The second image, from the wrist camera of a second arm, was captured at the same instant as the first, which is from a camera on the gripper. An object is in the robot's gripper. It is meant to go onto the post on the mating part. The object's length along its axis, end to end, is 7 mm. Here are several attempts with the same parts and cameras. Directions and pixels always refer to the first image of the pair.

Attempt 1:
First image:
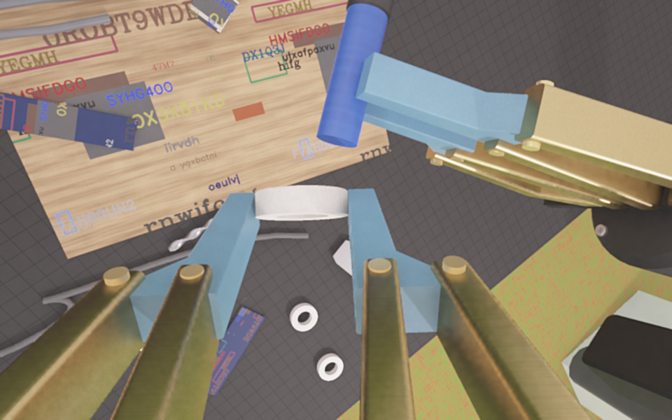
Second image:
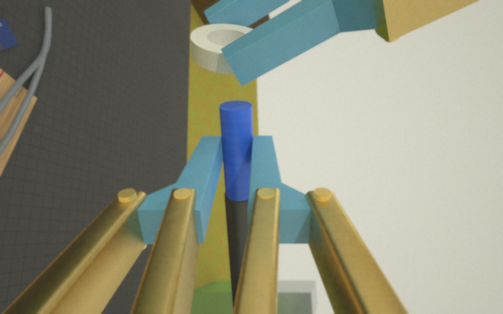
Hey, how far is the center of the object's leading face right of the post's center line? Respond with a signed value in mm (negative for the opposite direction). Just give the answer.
-6.4
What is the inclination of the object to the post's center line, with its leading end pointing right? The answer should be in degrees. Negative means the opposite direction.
-15
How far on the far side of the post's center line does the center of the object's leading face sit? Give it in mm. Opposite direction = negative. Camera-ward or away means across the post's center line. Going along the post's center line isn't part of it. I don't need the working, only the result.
1.1
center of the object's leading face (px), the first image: (301, 192)
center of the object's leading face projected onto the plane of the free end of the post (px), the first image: (315, 136)

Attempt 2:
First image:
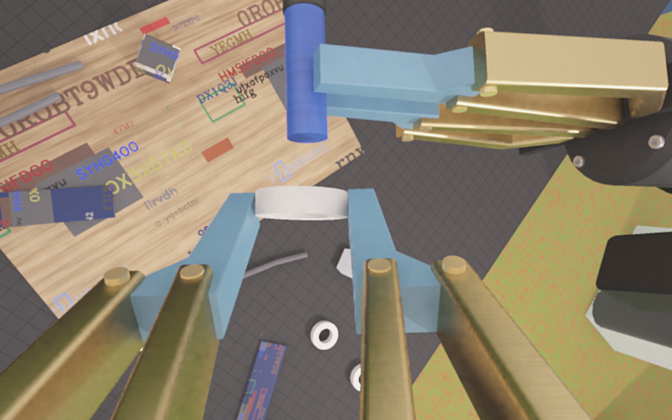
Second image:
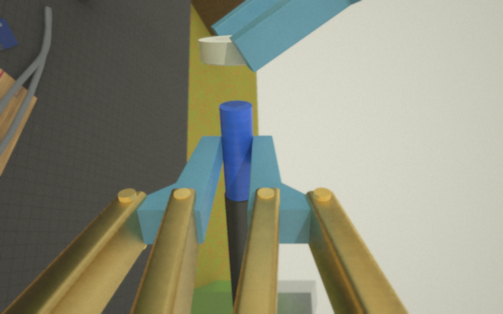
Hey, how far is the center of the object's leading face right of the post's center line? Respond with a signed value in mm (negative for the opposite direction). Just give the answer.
-1.9
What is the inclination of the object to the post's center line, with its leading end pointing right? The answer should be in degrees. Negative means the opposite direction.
2
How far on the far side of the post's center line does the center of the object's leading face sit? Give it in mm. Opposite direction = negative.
-2.1
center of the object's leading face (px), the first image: (302, 192)
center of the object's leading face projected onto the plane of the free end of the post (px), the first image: (301, 136)

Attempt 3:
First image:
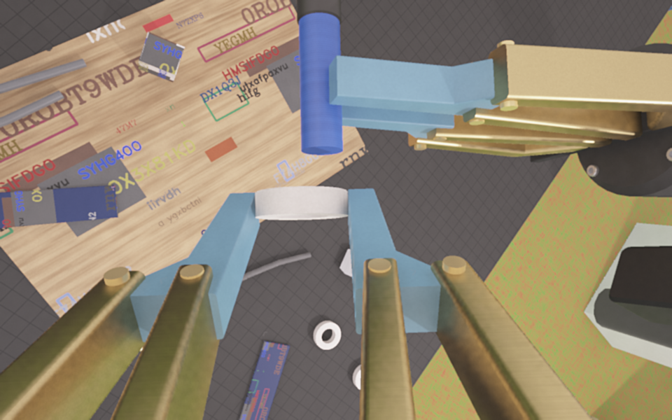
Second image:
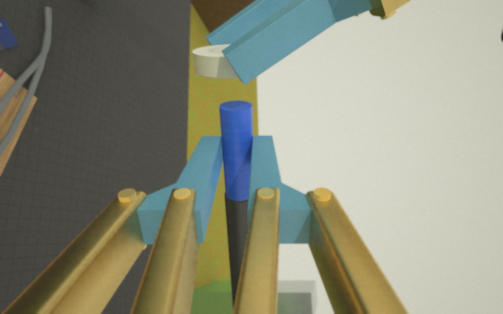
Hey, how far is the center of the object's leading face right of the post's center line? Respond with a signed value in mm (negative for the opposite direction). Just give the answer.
-6.3
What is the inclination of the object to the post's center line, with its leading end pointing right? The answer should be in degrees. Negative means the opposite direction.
0
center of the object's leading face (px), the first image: (301, 192)
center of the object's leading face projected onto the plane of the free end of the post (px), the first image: (301, 151)

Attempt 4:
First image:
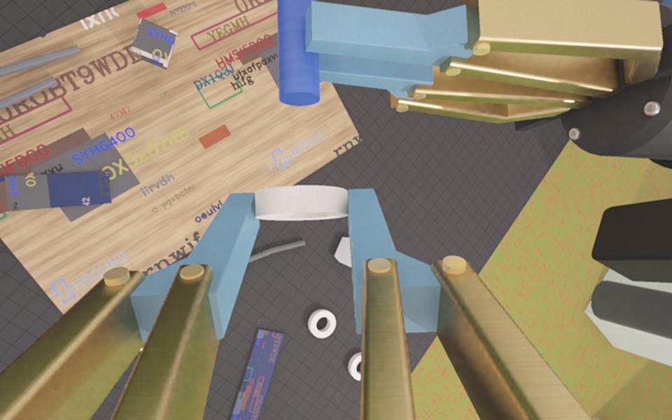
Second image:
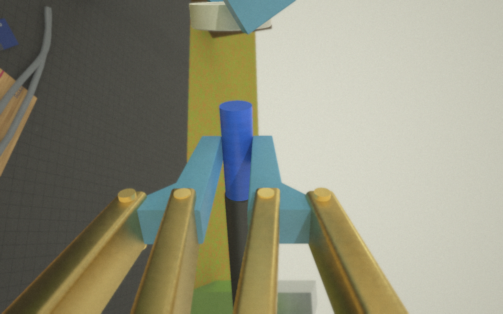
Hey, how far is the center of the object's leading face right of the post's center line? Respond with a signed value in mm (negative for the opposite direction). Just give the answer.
0.0
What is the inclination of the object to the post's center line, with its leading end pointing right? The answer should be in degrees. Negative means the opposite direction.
0
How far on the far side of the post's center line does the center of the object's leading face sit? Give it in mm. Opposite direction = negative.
0.0
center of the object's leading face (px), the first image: (301, 192)
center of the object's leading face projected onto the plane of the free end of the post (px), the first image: (299, 99)

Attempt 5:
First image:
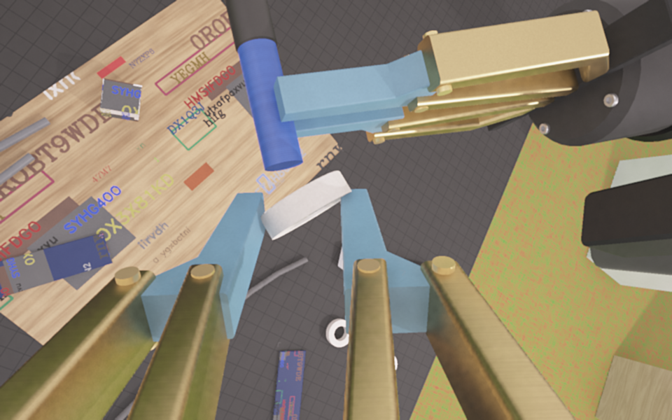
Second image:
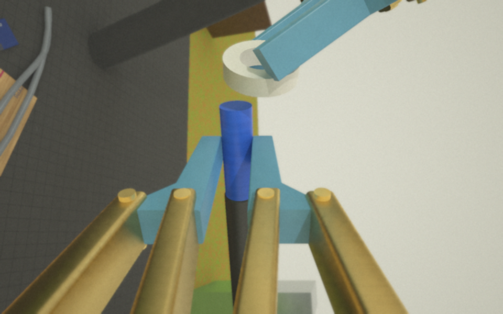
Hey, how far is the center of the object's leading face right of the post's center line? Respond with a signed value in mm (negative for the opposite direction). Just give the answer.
2.8
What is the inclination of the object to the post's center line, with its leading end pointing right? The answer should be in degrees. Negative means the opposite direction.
-18
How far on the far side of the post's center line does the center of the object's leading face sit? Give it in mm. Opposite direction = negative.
-9.4
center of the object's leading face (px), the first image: (299, 194)
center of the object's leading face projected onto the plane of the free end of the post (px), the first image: (291, 158)
